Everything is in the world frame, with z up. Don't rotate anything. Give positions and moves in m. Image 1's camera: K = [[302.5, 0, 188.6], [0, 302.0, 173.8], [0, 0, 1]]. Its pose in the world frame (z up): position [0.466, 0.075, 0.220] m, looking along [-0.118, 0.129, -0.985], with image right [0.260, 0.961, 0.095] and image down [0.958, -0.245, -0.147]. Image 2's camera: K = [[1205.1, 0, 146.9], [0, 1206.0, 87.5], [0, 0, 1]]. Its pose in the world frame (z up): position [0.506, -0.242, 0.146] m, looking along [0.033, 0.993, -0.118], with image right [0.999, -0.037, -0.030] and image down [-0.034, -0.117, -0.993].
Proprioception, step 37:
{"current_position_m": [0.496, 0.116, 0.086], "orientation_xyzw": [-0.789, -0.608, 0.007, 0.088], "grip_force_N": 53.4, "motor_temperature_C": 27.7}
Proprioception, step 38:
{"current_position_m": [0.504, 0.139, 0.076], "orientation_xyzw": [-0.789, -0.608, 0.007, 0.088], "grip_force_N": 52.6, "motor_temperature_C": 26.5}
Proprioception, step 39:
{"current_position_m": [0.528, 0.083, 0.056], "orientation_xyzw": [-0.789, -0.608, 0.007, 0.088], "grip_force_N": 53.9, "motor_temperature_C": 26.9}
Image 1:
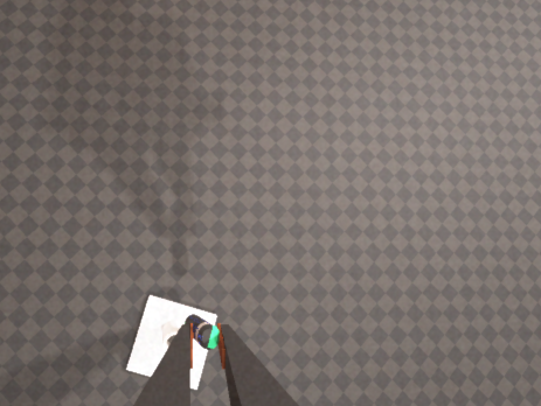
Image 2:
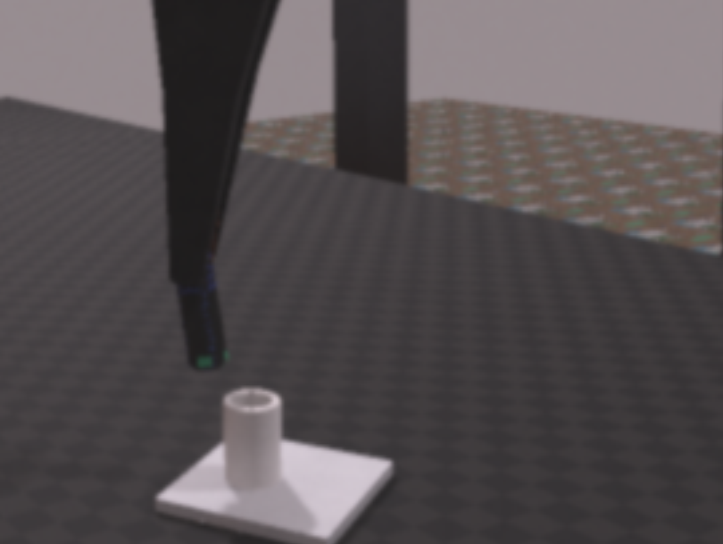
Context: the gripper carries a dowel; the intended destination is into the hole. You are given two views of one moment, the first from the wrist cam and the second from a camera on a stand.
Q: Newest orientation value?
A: [-0.789, -0.608, 0.007, 0.088]
